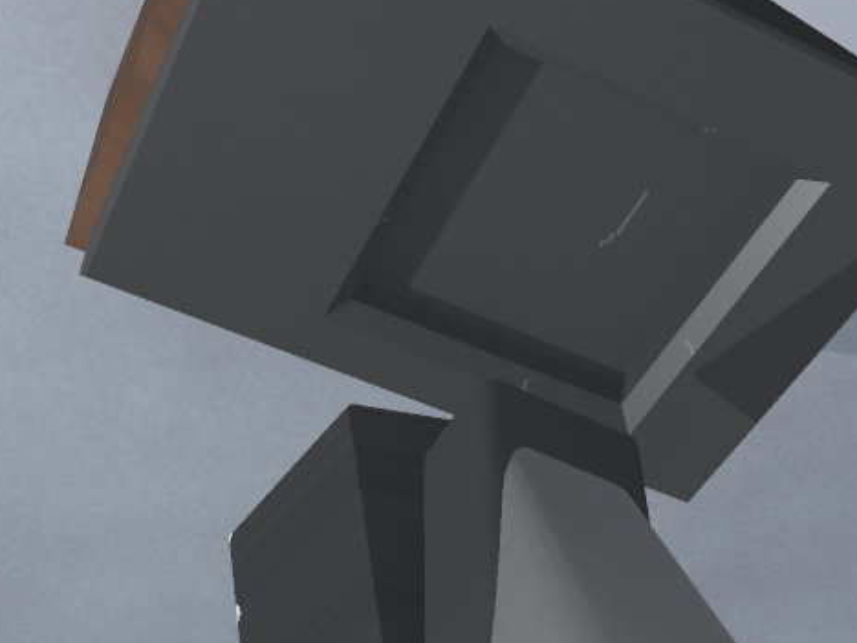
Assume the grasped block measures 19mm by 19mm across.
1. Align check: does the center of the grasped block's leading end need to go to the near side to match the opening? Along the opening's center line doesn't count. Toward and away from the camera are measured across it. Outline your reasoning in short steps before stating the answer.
Leading end at [403, 483], opening at [566, 253]
Gap along the axis ≈ 23.5 mm
Pushed straight in, it lands at [410, 280]
Its miss has a component of 22.7 px to the far side
Scale that way ≈ 9.97 px/mm
Offset = 22.7 / 9.97 = 2.3 mm
Answer: Yes

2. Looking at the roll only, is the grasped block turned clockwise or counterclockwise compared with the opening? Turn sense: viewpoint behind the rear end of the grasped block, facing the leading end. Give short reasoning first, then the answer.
Across its leading end, its midline runs from [292, 467] to [506, 497]
Matched to the opening, that would run from [290, 470] to [509, 494]
So it's rolled about 3° clockwise
Answer: Clockwise

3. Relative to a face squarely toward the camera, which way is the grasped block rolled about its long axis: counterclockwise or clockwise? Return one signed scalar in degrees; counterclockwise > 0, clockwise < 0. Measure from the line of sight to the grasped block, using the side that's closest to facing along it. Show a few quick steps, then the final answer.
Across its leading end, its midline runs from [292, 467] to [506, 497]
Square to the camera, that would run from [281, 502] to [525, 463]
So it's rolled about 33° clockwise
Answer: -33

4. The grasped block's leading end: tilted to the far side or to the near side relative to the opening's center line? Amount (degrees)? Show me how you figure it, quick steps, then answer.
If it were straight, the grasped block would be seen about 45° from end-on
It's seen about 63° from end-on
Its rear end leans 63 - 45 = 18° to the far side, so its leading end points to the near side
Answer: Near side, 18°

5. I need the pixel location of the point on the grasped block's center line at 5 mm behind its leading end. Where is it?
[413, 545]

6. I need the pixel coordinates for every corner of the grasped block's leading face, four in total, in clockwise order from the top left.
[351, 403], [573, 439], [446, 548], [240, 525]

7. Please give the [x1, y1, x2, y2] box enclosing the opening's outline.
[349, 53, 800, 417]

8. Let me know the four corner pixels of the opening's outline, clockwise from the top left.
[498, 53], [800, 191], [622, 417], [349, 311]

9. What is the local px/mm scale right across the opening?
12.5

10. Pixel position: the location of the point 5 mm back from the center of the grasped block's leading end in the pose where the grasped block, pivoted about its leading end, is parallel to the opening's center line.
[401, 533]
